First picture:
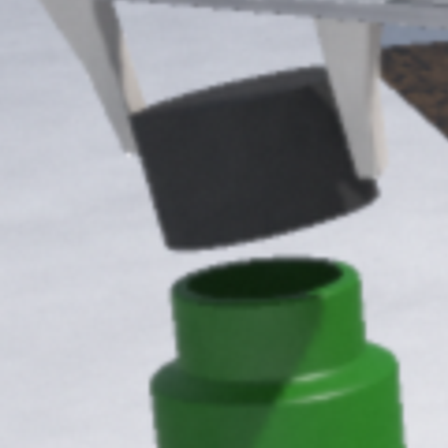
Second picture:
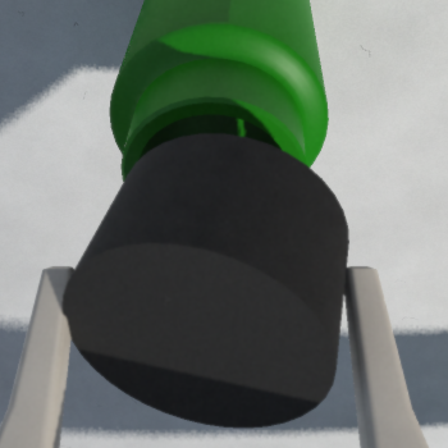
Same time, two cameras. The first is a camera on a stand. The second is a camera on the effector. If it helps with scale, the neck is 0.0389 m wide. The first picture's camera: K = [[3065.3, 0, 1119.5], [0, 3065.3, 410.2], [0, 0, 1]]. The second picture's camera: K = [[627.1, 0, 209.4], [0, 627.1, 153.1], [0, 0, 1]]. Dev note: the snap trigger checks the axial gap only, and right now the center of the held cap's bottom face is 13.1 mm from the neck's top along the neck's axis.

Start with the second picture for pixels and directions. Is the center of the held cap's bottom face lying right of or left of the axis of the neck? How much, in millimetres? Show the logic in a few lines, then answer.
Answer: Leading end at (231, 228), neck at (213, 178)
Gap along the axis ≈ 13.1 mm
Pushed straight on, it lands at (233, 185)
Its miss has a component of 20.0 px right
Scale that way ≈ 4.8 px/mm
Offset = 20.0 / 4.8 = 4.2 mm
Final answer: right, 4.2 mm

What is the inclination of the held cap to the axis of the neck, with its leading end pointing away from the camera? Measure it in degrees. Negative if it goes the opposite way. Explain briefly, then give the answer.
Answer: Leading end at (231, 228)
20 mm back along its center line: (205, 309)
If it were straight, that would be at (227, 311)
The difference has a component of 1.0 px farther from the camera
At about 3.9 px/mm, that's 1.0 / 3.9 = 0.3 mm
Its tail end leans asin(0.3 / 20) = 1° that way, so its leading end points closer to the camera
Final answer: -1

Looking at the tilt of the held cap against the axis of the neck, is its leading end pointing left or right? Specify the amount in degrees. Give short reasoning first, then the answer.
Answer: Leading end at (231, 228)
20 mm back along its center line: (205, 309)
If it were straight, that would be at (227, 311)
The difference has a component of 22.2 px left
At about 5.98 px/mm, that's 22.2 / 5.98 = 3.7 mm
Its tail end leans asin(3.7 / 20) = 11° that way, so its leading end points right
Final answer: right, 11 degrees

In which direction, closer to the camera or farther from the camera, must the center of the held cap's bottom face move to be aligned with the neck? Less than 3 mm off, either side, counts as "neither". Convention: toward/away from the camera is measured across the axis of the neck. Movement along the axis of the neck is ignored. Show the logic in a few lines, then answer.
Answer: The second picture: leading end at (231, 228), neck at (213, 178)
The first picture: leading end at (273, 220), neck at (265, 278)
Let g be the gap along the axis, d the offset away from the second picture's camera, and s the offset to the right in the second picture
s ≈ 4.2 mm
In the second picture it looks 9.2 mm out along the axis: 0.63 g + 0.78 d - 0.02 s = 9.2
In the first picture it looks 11.8 mm out along the axis: 0.97 g - 0.22 d - 0.13 s = 11.8
Solving: g = 13.0 mm, d = 1.4 mm
Final answer: neither
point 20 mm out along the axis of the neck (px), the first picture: (255, 185)
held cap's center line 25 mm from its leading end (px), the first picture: (240, 103)
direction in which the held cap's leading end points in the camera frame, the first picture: [0.20, 0.94, 0.27]
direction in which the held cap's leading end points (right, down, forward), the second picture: [0.24, -0.58, 0.77]
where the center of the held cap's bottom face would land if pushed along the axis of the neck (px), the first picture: (279, 281)
